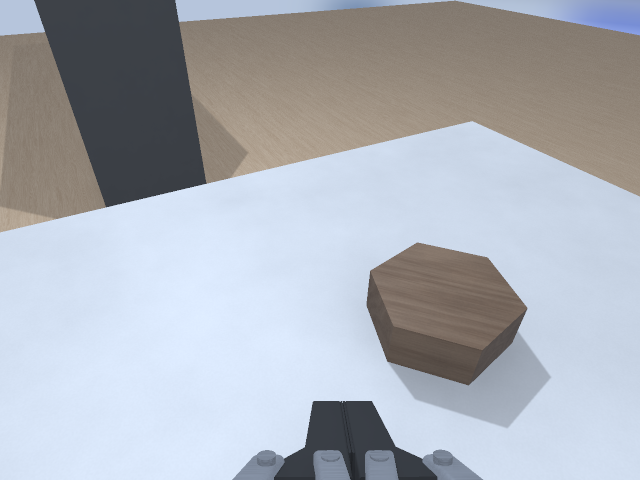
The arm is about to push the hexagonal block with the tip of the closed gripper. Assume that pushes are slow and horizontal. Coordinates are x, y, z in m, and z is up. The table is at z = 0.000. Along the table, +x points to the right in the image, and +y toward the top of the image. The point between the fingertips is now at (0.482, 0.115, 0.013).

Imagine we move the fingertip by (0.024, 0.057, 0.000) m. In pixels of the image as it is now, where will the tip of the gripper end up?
(390, 294)

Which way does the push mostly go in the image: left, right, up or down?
up

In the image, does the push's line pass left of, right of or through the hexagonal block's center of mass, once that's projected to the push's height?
Left of it

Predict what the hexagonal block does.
It slides, and turns clockwise by about 25° (seen from above).
